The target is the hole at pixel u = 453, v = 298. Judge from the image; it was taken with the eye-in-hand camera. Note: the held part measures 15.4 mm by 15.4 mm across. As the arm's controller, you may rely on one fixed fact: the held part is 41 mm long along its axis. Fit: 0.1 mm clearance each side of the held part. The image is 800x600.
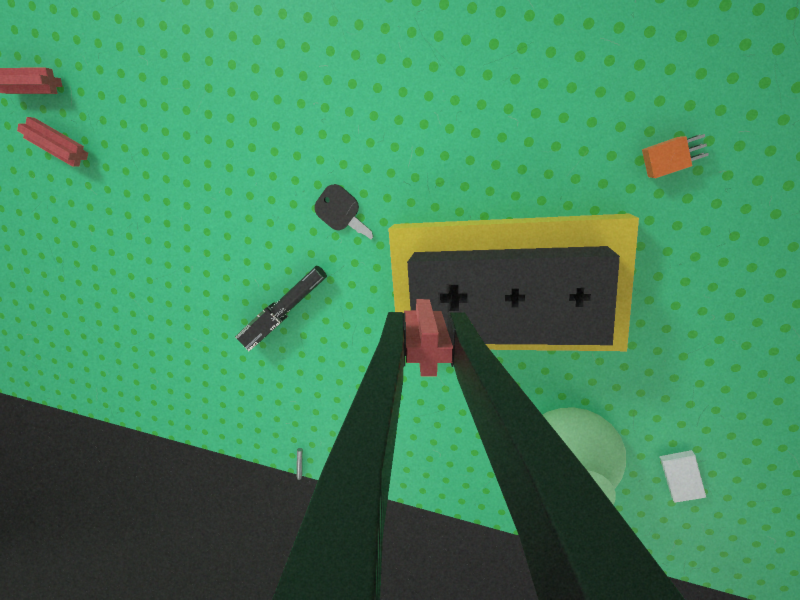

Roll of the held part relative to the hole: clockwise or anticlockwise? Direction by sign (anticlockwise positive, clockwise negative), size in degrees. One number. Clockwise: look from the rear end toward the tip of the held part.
-4
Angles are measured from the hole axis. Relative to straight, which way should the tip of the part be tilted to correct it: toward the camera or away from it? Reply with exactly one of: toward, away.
toward
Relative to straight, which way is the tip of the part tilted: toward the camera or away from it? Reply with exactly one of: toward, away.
away
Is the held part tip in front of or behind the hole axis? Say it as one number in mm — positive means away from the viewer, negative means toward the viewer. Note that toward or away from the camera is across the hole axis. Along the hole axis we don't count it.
-12.1
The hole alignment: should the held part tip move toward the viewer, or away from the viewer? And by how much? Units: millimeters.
12.1 mm away
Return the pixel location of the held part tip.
[422, 316]
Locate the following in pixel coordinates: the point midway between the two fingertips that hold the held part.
[426, 329]
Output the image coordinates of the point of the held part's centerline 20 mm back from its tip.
[425, 333]
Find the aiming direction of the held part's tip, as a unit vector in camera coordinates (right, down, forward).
[-0.01, -0.27, 0.96]
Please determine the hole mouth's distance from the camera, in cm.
25.7 cm
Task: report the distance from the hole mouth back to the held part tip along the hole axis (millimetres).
70.7
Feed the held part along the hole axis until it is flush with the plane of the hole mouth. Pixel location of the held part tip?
[440, 273]
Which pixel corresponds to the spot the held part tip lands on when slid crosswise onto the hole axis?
[440, 350]
